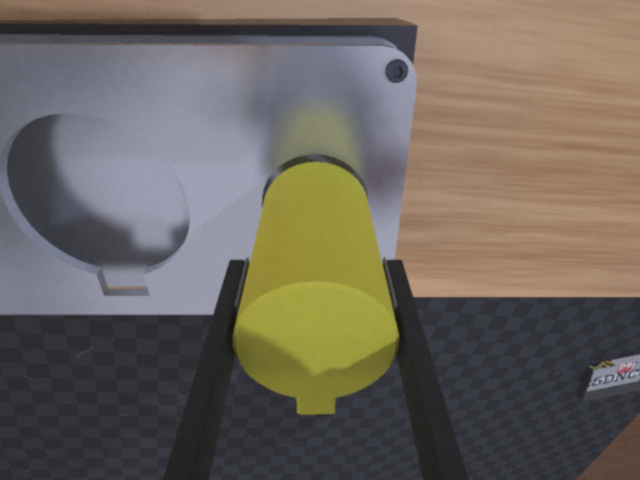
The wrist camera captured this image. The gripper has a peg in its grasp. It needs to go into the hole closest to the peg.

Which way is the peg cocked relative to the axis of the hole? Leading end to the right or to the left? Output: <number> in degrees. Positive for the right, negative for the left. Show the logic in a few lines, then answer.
Leading end at (316, 210)
50 mm back along its center line: (316, 339)
If it were straight, that would be at (316, 339)
The difference has a component of 0.0 px to the right
At about 5.37 px/mm, that's 0.0 / 5.37 = 0.0 mm
Its back end leans asin(0.0 / 50) = 0° that way
Answer: 0

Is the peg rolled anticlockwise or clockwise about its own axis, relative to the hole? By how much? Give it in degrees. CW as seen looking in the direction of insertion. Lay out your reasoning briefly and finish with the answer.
Across its leading end, its midline runs from (266, 210) to (365, 210)
Matched to the hole, that would run from (266, 210) to (365, 210)
So it's rolled about 0°
Answer: 0°
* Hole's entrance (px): (315, 205)
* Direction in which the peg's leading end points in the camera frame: [-0.01, -0.54, 0.84]
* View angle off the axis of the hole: 28°
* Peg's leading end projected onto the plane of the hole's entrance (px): (316, 205)
